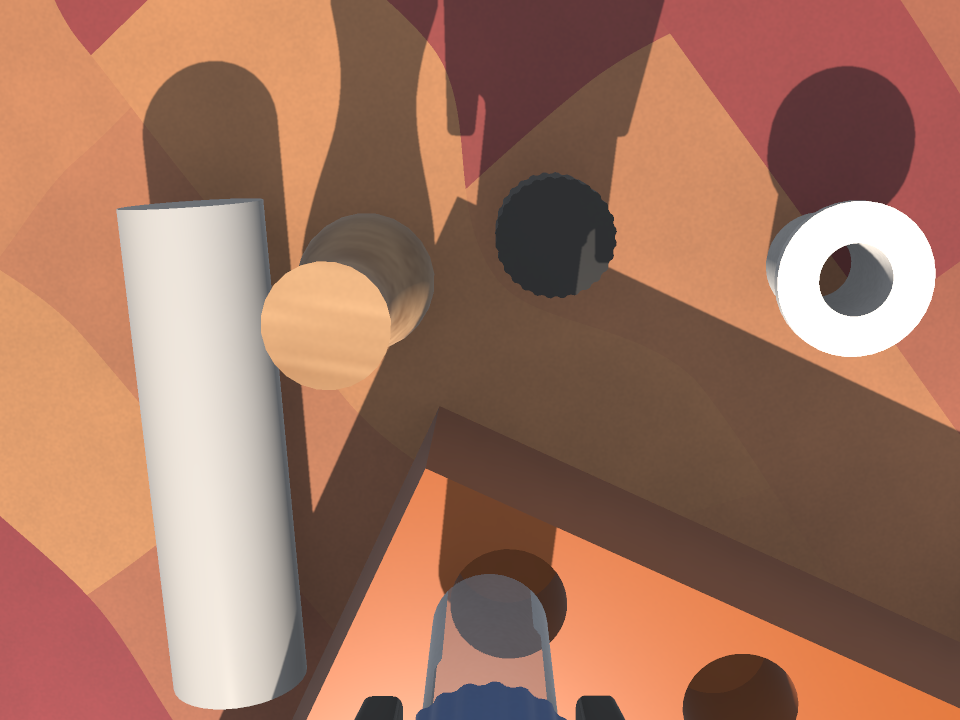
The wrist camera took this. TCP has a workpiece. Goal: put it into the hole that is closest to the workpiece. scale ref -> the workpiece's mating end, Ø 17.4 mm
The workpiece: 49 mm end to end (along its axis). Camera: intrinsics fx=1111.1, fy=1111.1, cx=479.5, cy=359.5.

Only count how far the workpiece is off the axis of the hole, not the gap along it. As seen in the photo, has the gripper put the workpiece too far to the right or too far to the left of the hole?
It has put it too far to the left.
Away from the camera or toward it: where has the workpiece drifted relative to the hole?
Away from it
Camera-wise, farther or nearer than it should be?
Farther
